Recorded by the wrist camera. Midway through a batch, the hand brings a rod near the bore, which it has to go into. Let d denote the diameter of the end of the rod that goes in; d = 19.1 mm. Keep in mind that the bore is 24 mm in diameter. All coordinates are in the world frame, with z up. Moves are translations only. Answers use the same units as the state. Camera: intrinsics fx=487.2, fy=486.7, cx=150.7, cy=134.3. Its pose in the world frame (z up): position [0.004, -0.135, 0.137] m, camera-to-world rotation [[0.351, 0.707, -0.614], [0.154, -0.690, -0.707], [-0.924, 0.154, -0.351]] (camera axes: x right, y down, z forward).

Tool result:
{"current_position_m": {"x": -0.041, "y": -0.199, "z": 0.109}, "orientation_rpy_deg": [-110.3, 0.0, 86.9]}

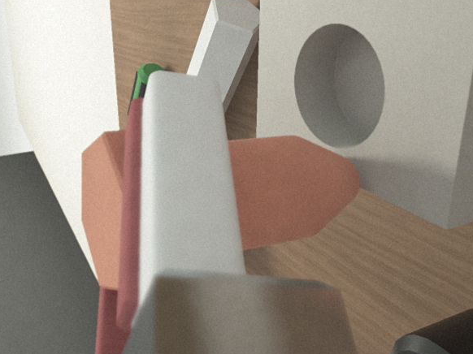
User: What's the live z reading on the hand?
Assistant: 0.109

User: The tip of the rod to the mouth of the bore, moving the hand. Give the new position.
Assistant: {"x": -0.054, "y": -0.186, "z": 0.108}

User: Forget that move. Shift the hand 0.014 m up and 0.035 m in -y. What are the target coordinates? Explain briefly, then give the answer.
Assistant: Now at {"x": -0.041, "y": -0.199, "z": 0.109}
Move by {"x": 0.000, "y": -0.035, "z": 0.014}
x: -0.041 + 0.000 = -0.041
y: -0.199 - 0.035 = -0.234
z: 0.109 + 0.014 = 0.123
Answer: {"x": -0.041, "y": -0.234, "z": 0.123}

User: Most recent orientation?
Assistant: [-110.3, 0.0, 86.9]
